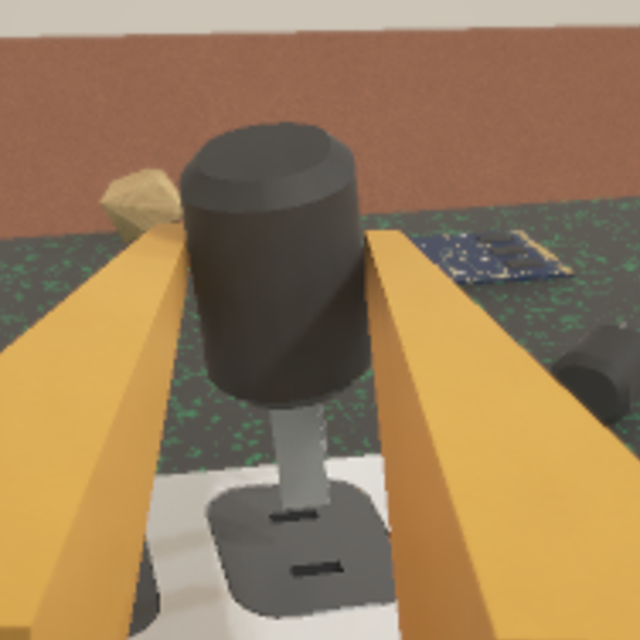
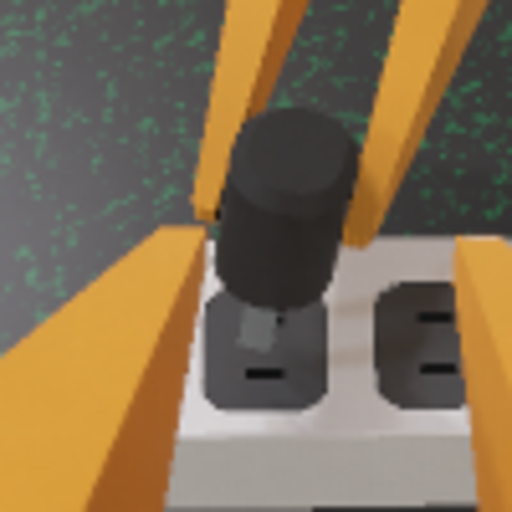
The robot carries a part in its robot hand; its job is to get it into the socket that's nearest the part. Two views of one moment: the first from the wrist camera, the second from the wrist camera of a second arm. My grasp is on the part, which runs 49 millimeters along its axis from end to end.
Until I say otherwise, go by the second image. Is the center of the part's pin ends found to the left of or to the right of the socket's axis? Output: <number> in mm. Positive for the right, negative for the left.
0

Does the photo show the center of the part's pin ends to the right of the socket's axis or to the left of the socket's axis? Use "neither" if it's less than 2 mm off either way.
neither

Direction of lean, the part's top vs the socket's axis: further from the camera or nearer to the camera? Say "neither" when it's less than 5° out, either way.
neither

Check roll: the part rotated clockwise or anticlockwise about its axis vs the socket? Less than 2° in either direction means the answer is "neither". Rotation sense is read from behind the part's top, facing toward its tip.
clockwise

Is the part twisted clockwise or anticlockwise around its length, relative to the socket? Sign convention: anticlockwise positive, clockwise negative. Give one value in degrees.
-14

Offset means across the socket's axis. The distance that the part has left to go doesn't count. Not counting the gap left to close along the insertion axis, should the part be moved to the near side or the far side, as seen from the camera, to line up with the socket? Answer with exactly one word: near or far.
far

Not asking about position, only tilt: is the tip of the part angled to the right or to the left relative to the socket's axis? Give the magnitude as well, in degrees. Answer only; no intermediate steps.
9° left

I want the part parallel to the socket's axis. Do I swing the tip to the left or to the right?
right

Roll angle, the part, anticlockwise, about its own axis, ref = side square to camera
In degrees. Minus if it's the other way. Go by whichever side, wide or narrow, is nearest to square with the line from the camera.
-6

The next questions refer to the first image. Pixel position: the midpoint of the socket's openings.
(304,541)

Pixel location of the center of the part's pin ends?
(306,477)

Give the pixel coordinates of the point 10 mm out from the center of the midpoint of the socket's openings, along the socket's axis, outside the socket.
(308,480)

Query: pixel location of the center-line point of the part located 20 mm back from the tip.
(290,353)

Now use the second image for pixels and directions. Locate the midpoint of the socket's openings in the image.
(265,346)

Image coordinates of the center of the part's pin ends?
(262,322)

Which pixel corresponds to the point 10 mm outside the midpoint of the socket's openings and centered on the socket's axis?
(262,316)

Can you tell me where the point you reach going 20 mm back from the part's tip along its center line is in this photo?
(275,257)

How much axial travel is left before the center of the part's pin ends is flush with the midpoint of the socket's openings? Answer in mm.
10 mm

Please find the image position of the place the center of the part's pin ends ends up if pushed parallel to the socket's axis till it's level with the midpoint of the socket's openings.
(265,351)

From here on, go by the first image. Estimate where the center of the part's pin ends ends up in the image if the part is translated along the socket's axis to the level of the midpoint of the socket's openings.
(302,537)
